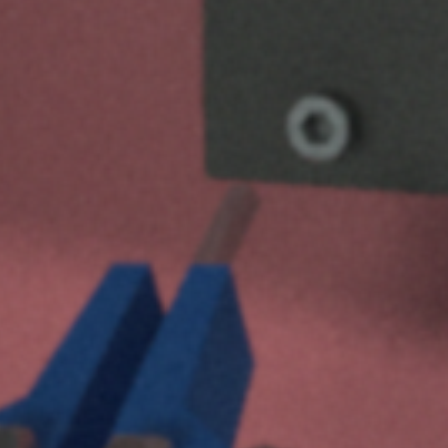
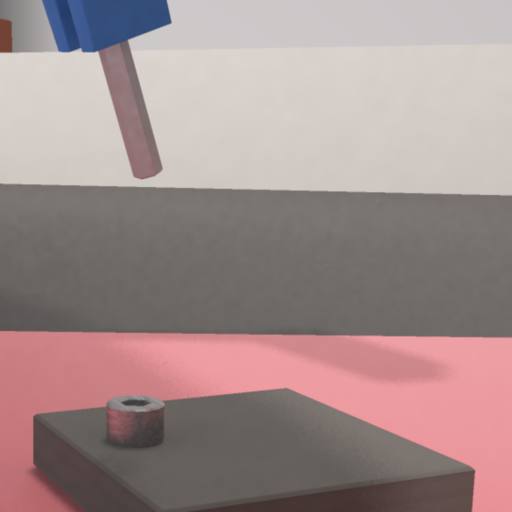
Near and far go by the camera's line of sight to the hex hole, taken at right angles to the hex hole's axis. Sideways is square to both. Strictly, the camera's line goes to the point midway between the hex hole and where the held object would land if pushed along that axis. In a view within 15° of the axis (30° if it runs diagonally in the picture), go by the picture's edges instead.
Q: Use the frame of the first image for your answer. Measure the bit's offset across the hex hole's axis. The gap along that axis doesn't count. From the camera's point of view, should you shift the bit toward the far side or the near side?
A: The far side
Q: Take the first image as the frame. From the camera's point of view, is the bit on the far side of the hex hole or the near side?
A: The near side
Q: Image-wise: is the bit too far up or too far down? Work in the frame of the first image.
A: Too far down
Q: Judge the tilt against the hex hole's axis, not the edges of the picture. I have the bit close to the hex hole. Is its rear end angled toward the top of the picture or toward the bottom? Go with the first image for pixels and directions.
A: Bottom
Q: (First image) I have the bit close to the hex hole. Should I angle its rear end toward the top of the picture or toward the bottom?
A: Top
